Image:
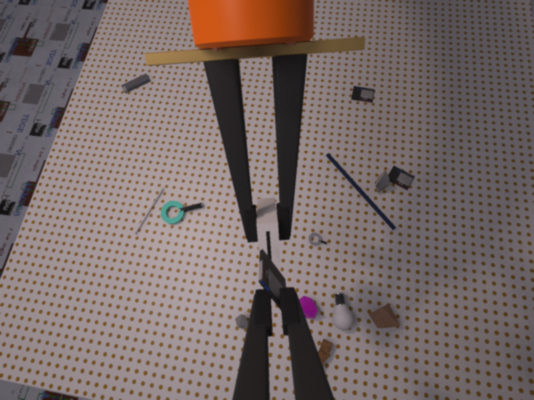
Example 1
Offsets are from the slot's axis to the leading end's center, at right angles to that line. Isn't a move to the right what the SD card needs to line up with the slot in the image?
No

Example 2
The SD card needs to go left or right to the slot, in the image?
Left

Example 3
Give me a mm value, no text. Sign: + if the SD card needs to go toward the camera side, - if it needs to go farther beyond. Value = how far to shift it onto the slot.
1.7

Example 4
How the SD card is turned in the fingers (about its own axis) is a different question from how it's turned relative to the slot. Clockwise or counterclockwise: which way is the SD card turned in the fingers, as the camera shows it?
counterclockwise

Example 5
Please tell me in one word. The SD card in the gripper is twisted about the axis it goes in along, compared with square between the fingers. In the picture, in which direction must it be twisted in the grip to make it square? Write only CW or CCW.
CW

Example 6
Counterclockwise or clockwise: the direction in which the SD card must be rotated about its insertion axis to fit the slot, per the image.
clockwise

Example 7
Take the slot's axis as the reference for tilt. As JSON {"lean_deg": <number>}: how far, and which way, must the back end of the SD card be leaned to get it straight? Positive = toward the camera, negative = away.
{"lean_deg": -2}
